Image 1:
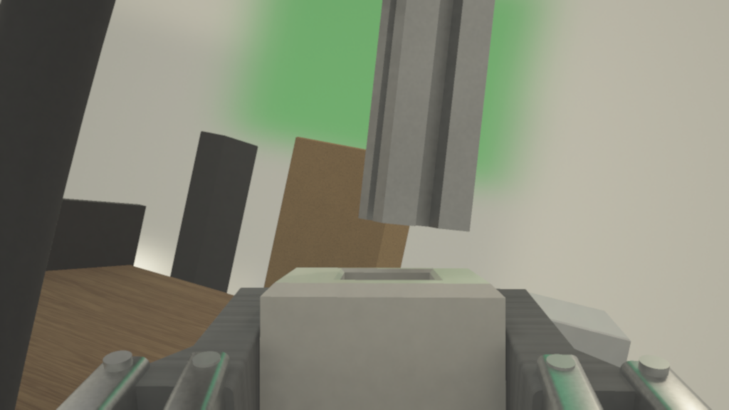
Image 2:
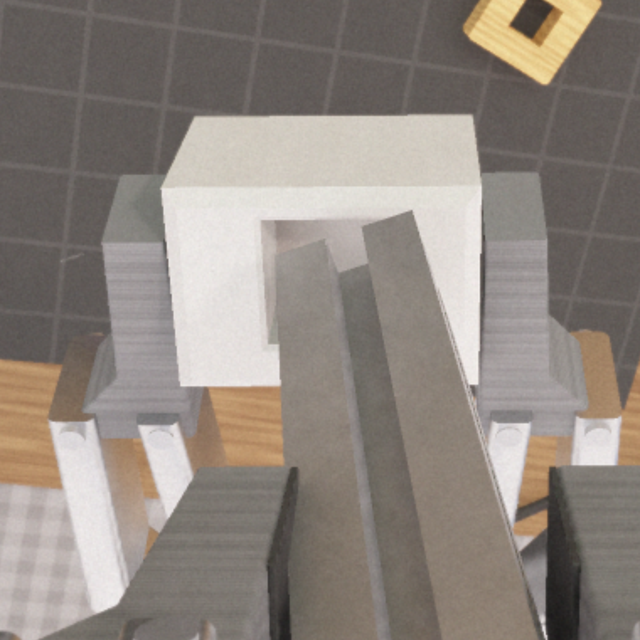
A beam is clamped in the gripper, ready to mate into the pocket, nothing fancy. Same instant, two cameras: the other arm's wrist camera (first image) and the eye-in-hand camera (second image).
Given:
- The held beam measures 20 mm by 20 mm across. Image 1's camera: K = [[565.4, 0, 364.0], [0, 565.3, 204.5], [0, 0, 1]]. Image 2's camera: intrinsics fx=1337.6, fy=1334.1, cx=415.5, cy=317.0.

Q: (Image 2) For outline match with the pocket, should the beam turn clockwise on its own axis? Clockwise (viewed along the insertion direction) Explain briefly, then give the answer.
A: Across its tip, its midline runs from (298, 315) to (433, 271)
Matched to the pocket, that would run from (294, 297) to (436, 290)
So it's rolled about 17° counterclockwise
Answer: yes
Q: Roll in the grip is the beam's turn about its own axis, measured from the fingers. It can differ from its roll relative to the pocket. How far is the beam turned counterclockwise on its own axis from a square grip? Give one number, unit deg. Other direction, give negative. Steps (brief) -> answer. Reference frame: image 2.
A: Across its tip, its midline runs from (298, 315) to (433, 271)
Square in the fingers, that would run from (294, 297) to (436, 290)
So it's rolled about 17° counterclockwise
Answer: +17
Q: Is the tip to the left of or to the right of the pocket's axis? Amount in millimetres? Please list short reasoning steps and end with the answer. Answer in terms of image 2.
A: Tip at (365, 293), pocket at (332, 285)
Gap along the axis ≈ 10.9 mm
Pushed straight in, it lands at (368, 262)
Its miss has a component of 33.4 px right
Scale that way ≈ 6.72 px/mm
Offset = 33.4 / 6.72 = 5.0 mm
Answer: 5.0 mm right
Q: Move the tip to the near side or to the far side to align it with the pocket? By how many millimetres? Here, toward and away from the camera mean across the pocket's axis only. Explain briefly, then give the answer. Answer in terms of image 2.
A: Image 2: tip at (365, 293), pocket at (332, 285)
Image 1: tip at (411, 224), pocket at (387, 273)
Let g be the gap along the axis, d the offset away from image 2's camera, and s the offset to the right in image 2
s ≈ 5.0 mm
In image 2 it looks 0.6 mm out along the axis: 0.43 g + 0.9 d - 0.03 s = 0.6
In image 1 it looks 11.3 mm out along the axis: 0.99 g - 0.11 d - 0.01 s = 11.3
Solving: g = 11.0 mm, d = -4.4 mm
Answer: 4.4 mm to the far side
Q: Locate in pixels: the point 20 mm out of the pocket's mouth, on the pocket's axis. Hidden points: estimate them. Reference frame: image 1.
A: (387, 184)
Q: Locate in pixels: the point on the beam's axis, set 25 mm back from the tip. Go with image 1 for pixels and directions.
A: (422, 116)
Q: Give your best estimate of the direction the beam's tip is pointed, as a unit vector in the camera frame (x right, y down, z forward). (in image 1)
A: [-0.11, 0.99, 0.00]
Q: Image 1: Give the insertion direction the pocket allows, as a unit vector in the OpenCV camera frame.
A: [0.00, 1.00, -0.01]
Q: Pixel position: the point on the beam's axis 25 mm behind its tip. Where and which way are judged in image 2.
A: (381, 379)
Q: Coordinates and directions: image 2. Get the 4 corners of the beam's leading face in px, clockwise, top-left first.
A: (274, 255), (412, 209), (453, 331), (321, 373)
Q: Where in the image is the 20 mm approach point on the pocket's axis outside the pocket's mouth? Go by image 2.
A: (324, 347)
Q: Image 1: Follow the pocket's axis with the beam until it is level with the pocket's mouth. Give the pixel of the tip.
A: (411, 272)
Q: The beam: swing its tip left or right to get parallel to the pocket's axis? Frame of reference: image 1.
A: right
